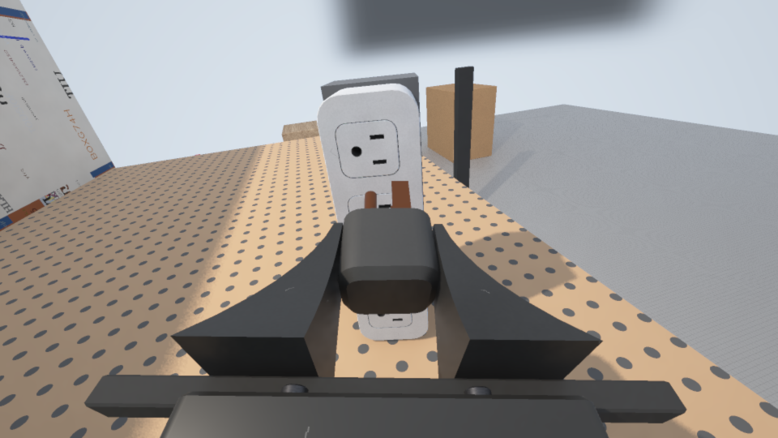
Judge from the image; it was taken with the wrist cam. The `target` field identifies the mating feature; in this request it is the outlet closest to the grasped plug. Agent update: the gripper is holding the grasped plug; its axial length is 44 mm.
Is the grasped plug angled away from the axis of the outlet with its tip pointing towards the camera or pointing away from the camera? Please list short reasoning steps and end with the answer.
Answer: If it were straight, the grasped plug would be seen about 25° from end-on
It's seen about 42° from end-on
Its rear end leans 42 - 25 = 17° away from the camera, so its tip points towards the camera
=> towards
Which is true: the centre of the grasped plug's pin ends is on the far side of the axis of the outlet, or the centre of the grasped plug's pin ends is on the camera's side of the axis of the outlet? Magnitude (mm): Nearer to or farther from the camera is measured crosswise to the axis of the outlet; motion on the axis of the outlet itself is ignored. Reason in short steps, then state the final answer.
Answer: Tip at (385, 194), outlet at (368, 150)
Gap along the axis ≈ 40.0 mm
Pushed straight in, it lands at (388, 161)
Its miss has a component of 7.1 px away from the camera
Scale that way ≈ 1.93 px/mm
Offset = 7.1 / 1.93 = 3.7 mm
=> far side, 3.7 mm
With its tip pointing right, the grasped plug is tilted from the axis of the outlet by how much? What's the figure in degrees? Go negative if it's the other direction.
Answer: -6
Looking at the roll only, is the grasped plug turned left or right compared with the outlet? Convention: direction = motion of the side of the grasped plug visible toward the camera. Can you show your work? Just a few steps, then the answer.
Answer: Across its tip, its midline runs from (364, 194) to (406, 194)
Matched to the outlet, that would run from (365, 196) to (406, 192)
So it's rolled about 6° right
=> right
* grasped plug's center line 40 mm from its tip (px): (388, 284)
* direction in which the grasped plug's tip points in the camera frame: [-0.03, -0.73, 0.69]
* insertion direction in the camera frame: [0.02, -0.49, 0.87]
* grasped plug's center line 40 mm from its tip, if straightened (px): (381, 255)
